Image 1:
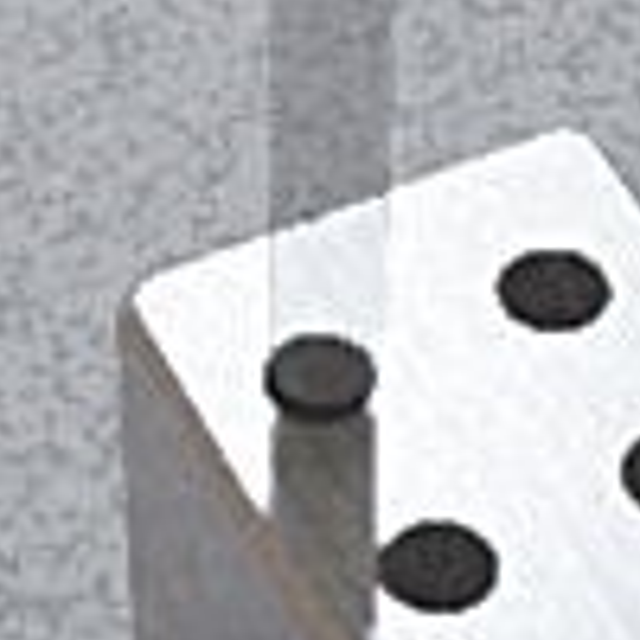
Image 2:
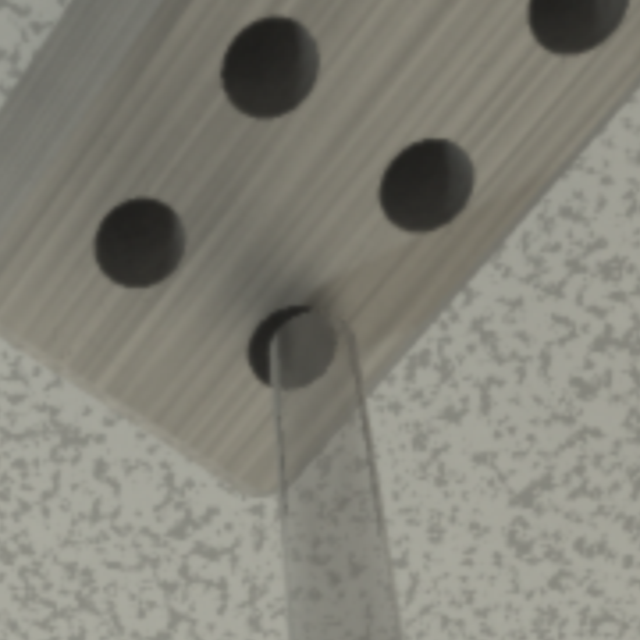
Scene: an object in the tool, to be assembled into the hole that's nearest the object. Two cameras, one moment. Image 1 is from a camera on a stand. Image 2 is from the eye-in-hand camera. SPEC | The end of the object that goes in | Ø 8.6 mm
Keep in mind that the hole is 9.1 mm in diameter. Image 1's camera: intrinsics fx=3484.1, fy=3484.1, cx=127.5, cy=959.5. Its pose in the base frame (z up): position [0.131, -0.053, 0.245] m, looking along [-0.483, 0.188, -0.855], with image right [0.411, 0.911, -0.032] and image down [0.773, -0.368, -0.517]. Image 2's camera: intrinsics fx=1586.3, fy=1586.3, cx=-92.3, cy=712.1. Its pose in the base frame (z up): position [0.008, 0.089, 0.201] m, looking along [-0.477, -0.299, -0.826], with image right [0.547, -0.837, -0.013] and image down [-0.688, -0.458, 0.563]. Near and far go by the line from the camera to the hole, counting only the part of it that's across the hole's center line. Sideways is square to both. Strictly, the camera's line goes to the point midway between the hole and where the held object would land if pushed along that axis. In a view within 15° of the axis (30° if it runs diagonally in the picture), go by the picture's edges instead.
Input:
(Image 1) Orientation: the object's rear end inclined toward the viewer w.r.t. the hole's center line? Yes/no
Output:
no
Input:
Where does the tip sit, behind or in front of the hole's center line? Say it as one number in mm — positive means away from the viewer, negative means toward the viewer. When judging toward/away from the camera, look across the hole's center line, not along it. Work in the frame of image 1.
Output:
-1.8
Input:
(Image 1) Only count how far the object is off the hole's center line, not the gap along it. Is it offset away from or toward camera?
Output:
Toward
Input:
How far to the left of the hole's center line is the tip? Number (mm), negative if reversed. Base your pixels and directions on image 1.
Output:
-0.5
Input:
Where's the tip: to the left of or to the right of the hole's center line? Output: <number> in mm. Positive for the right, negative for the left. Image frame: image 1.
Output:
0.5
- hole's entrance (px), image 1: (319, 377)
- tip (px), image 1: (326, 368)
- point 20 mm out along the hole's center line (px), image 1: (323, 188)
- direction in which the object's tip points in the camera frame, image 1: [0.03, 0.65, 0.76]
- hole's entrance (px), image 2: (292, 348)
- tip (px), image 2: (312, 347)
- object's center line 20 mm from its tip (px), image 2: (323, 446)
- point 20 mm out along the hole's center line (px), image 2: (332, 429)
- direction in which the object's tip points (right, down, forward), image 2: [0.15, -0.63, 0.77]
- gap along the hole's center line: 3.1 mm
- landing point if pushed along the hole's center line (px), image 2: (306, 336)
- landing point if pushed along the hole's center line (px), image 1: (325, 396)
